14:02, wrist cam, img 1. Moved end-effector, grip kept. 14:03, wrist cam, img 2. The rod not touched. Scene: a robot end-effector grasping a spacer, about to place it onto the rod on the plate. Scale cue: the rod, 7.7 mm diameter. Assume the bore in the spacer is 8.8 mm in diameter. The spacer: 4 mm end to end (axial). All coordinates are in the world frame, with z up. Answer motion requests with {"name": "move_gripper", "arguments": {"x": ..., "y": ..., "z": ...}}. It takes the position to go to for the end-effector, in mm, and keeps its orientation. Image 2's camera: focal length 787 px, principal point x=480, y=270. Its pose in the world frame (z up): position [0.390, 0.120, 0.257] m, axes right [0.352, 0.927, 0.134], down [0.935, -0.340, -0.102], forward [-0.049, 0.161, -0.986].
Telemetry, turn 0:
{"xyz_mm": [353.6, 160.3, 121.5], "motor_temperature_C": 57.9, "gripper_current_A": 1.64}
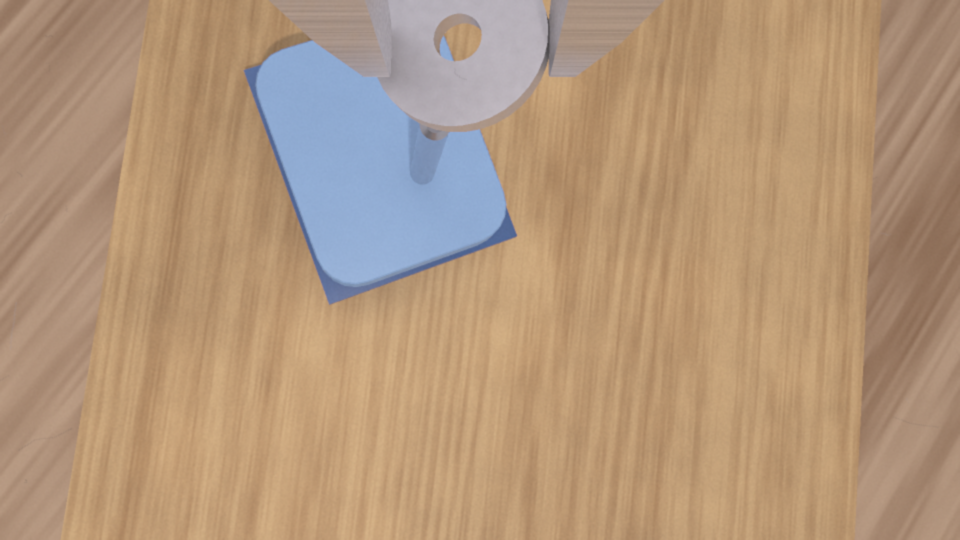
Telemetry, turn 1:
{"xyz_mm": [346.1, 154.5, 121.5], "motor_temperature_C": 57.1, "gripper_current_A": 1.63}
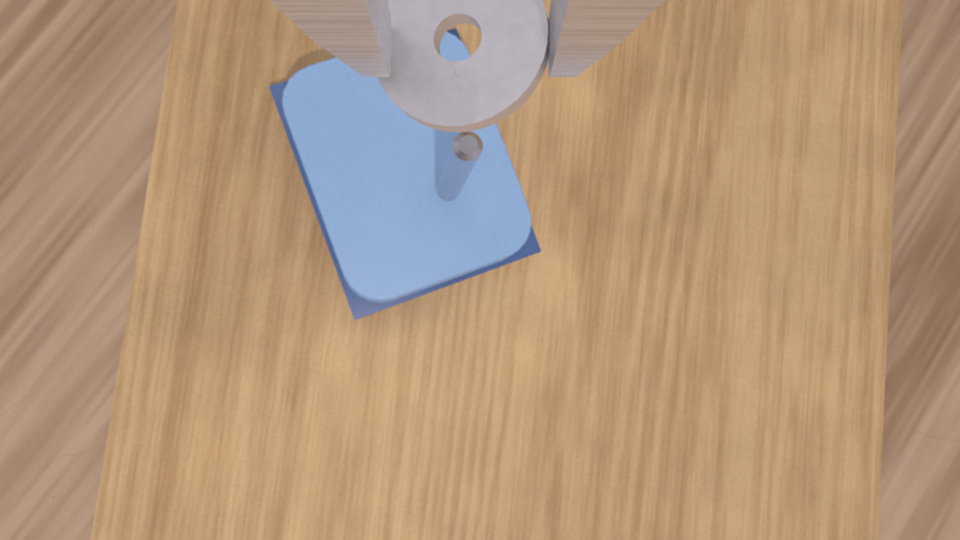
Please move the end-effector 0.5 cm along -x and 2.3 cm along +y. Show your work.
Now at [346.1, 154.5, 121.5]
Move by [-5.0, 23.0, 0.0]
x: 346.1 - 5.0 = 341.1
y: 154.5 + 23.0 = 177.5
z: 121.5 + 0.0 = 121.5
Final answer: {"name": "move_gripper", "arguments": {"x": 341.1, "y": 177.5, "z": 121.5}}
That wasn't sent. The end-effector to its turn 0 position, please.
{"name": "move_gripper", "arguments": {"x": 353.6, "y": 160.3, "z": 121.5}}
